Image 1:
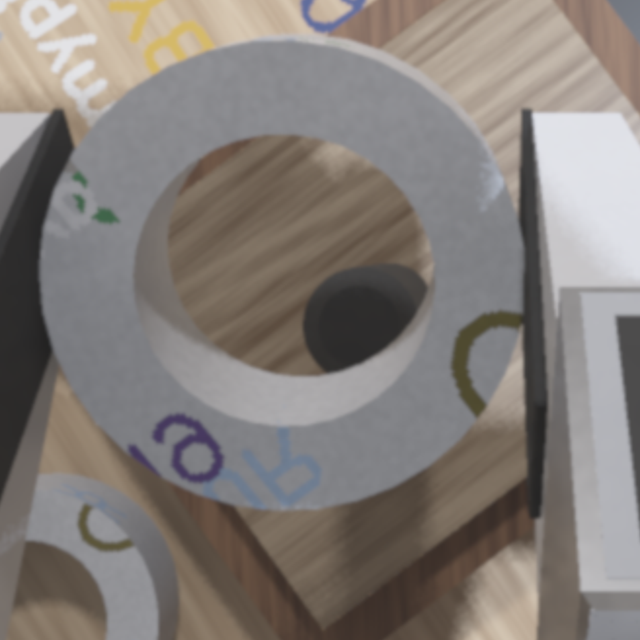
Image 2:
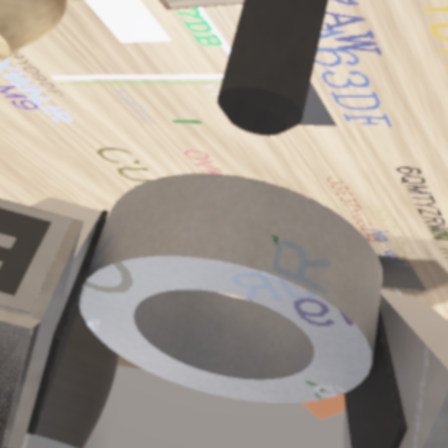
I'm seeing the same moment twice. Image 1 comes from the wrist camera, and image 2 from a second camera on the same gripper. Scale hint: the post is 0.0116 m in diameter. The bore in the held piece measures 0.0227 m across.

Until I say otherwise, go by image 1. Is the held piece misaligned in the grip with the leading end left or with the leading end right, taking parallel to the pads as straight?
Left
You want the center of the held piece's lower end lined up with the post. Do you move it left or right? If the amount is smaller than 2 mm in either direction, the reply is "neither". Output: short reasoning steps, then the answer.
Leading end at [301, 249], post at [358, 326]
Gap along the axis ≈ 15.8 mm
Pushed straight on, it lands at [325, 249]
Its miss has a component of 33.9 px left
Scale that way ≈ 10.18 px/mm
Offset = 33.9 / 10.18 = 3.3 mm
So: Right
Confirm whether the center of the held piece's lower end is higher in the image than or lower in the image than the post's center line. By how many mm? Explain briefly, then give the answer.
Leading end at [301, 249], post at [358, 326]
Gap along the axis ≈ 15.8 mm
Pushed straight on, it lands at [325, 249]
Its miss has a component of 77.0 px toward the top of the picture
Scale that way ≈ 10.22 px/mm
Offset = 77.0 / 10.22 = 7.5 mm
So: Higher, 7.5 mm
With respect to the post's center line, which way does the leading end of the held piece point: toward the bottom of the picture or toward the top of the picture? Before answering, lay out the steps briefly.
Leading end at [301, 249]
10 mm back along its center line: [287, 277]
If it were straight, that would be at [282, 249]
The difference has a component of 28.8 px toward the bottom of the picture
At about 13.06 px/mm, that's 28.8 / 13.06 = 2.2 mm
Its tail end leans asin(2.2 / 10) = 13° that way, so its leading end points toward the top of the picture
So: Up
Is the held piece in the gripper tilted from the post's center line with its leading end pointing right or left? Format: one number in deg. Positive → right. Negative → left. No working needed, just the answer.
-2
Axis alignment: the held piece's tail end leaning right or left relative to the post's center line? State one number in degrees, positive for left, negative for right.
-2
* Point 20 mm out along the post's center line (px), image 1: [334, 342]
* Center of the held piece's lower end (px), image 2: [242, 257]
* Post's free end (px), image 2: [256, 121]
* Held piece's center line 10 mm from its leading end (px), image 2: [226, 325]
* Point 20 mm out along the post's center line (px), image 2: [220, 266]
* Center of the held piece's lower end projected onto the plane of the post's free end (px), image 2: [268, 150]
